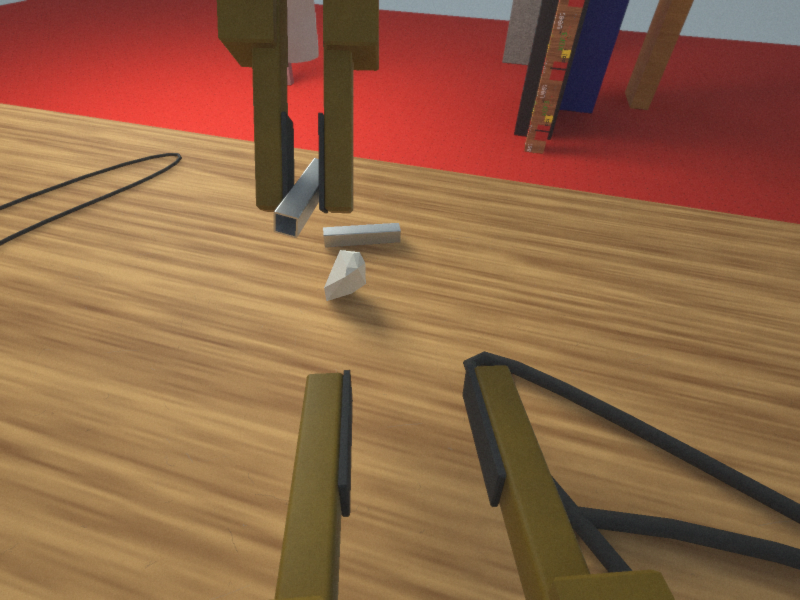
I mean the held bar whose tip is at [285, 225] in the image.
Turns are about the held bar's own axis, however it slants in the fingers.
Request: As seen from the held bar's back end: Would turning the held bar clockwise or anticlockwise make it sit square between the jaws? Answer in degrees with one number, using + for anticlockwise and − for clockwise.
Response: -11
